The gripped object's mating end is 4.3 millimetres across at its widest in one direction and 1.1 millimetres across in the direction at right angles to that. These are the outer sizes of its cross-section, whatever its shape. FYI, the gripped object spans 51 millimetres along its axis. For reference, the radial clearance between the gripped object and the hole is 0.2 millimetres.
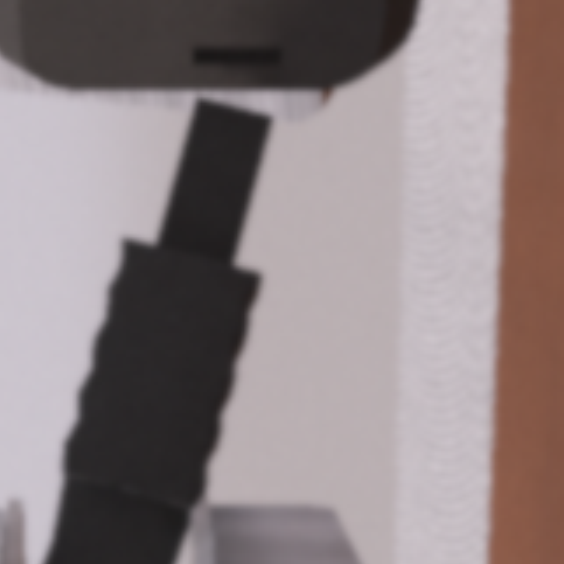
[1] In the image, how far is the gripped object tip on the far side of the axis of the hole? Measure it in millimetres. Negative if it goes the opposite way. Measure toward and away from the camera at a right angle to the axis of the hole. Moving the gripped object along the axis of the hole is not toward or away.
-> 1.7
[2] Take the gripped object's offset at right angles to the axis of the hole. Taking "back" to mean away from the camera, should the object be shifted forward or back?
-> forward
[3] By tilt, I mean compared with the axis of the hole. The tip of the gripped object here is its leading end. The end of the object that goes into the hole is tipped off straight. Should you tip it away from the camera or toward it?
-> away
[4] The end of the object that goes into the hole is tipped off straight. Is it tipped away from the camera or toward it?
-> toward
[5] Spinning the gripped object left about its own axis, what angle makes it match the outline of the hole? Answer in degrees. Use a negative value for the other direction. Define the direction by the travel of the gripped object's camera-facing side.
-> 1
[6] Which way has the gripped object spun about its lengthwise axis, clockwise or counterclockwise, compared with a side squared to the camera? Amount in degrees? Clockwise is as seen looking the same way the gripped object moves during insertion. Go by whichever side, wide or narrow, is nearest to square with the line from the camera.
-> 2 deg counterclockwise
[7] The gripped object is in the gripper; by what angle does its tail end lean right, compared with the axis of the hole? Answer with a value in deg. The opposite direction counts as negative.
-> -17
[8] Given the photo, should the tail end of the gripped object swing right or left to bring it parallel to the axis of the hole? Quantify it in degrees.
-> 17 deg right
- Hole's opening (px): x=236, y=56
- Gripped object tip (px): x=234, y=109
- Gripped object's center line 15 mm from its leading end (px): x=163, y=370
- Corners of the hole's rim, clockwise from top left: x=192, y=47, x=282, y=47, x=280, y=65, x=191, y=65
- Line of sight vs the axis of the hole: 53 deg
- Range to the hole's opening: 10.9 cm
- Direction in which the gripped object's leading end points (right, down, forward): [0.26, -0.94, 0.23]
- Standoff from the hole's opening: 2.3 mm
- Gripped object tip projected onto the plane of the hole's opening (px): x=233, y=75
